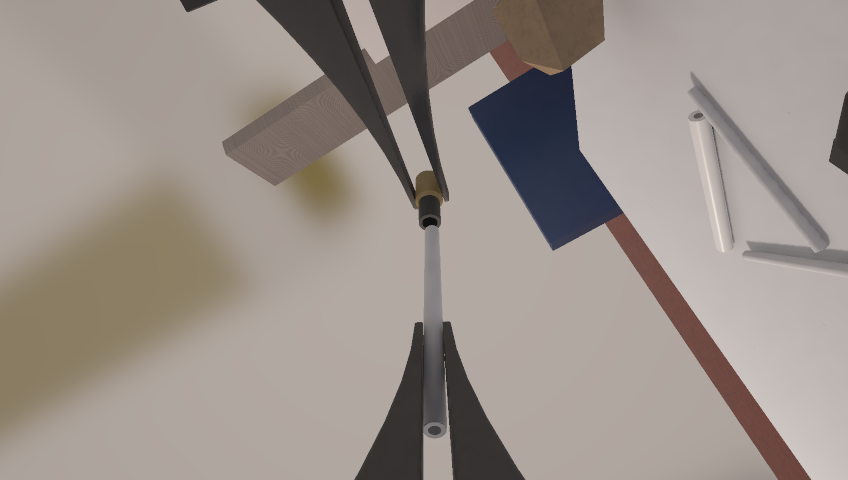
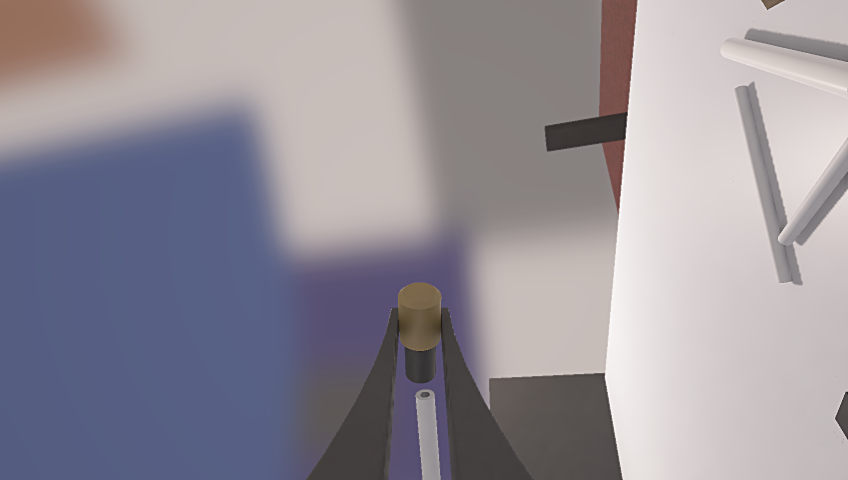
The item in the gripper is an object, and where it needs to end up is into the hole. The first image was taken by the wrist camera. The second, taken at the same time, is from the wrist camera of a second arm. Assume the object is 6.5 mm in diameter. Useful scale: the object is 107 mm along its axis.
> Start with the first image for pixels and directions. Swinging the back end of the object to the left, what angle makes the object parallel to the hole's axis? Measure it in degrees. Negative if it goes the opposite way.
-1
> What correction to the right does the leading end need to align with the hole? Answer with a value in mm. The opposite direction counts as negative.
-1
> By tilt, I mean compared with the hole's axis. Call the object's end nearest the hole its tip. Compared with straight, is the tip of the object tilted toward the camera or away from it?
The tip is tilted 15° away from the camera.
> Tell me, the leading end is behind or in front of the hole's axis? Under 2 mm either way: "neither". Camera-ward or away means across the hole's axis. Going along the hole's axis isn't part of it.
in front
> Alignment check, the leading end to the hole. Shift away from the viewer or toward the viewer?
away
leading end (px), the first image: [431, 231]
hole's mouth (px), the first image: [429, 222]
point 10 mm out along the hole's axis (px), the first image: [430, 237]
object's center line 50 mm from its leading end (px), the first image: [432, 298]
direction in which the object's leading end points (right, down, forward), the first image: [0.01, -0.49, 0.87]
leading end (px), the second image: [425, 394]
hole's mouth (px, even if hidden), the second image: [420, 372]
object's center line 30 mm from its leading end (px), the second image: [430, 467]
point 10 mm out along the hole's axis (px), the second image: [420, 393]
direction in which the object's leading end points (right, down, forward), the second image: [-0.07, -0.96, -0.26]
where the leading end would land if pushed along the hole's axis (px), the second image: [424, 376]
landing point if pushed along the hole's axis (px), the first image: [431, 218]
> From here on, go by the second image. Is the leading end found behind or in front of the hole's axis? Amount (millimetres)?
in front, 2 mm
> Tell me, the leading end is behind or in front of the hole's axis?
in front
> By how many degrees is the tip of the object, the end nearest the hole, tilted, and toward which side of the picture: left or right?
3° to the left
